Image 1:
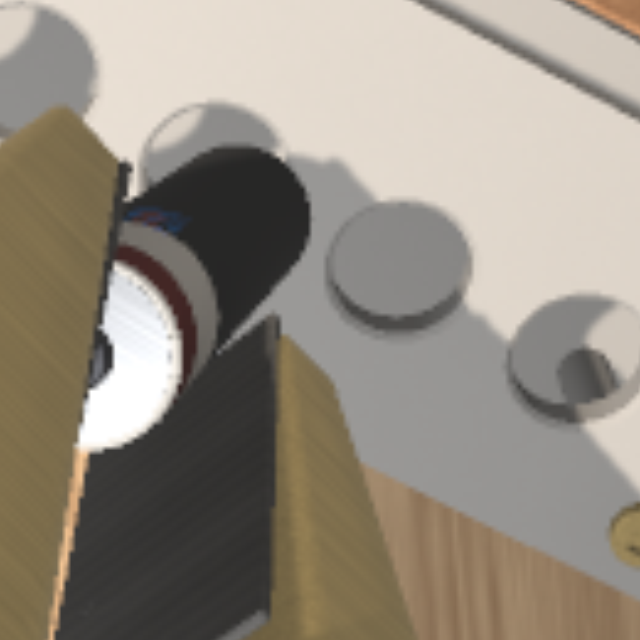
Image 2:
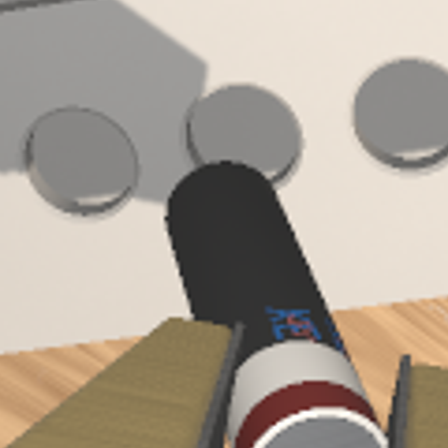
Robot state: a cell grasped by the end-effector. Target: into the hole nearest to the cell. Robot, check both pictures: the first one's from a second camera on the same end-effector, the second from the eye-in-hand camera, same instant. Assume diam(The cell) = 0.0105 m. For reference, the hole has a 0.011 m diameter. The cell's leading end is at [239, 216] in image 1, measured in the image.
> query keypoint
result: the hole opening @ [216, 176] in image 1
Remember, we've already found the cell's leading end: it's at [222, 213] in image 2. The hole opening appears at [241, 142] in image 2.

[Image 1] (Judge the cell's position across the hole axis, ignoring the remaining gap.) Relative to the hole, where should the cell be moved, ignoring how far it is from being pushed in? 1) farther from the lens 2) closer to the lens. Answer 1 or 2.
1
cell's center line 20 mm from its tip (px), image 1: [179, 268]
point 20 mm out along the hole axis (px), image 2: [213, 221]
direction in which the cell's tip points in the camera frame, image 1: [0.22, -0.17, 0.96]

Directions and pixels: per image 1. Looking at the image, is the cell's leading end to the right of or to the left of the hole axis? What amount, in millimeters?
right, 1.7 mm

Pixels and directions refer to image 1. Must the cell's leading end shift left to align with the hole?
yes
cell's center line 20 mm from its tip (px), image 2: [259, 315]
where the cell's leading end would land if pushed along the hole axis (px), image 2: [239, 164]

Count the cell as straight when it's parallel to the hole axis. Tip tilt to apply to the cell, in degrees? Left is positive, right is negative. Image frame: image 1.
+11.0°

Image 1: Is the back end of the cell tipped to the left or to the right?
left

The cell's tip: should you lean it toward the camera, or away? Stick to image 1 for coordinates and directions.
toward
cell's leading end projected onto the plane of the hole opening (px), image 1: [237, 156]

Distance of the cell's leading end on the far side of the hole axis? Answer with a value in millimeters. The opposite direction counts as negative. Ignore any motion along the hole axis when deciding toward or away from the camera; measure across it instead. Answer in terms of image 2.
2.2

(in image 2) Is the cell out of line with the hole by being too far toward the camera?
No
